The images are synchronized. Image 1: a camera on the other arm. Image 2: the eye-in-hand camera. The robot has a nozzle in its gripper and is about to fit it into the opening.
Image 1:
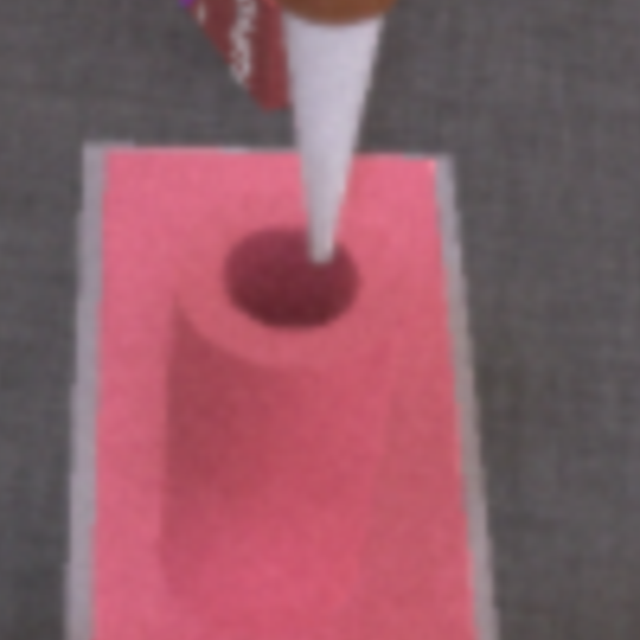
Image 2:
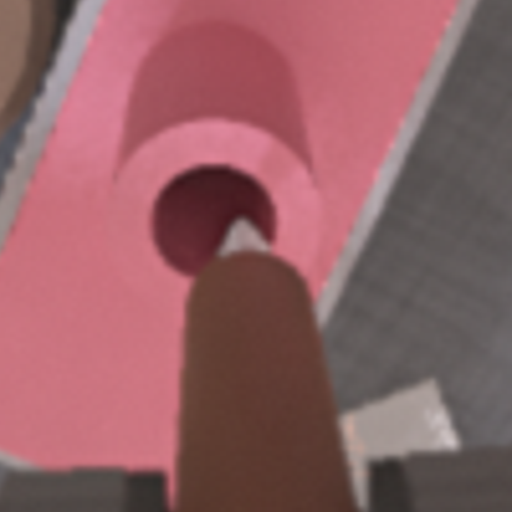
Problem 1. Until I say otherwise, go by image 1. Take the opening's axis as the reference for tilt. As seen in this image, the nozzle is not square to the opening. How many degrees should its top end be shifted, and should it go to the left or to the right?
3 degrees, to the right

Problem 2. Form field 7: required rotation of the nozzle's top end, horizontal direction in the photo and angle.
Right, 3°

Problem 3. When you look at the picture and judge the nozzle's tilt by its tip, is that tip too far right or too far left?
The tip is too far right.

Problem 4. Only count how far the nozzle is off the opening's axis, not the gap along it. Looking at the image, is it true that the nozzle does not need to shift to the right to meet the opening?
Yes

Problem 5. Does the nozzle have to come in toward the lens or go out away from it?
in

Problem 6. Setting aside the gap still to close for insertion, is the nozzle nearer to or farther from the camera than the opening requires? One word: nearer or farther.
farther

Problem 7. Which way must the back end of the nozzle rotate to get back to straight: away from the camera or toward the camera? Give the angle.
Toward the camera, 6°
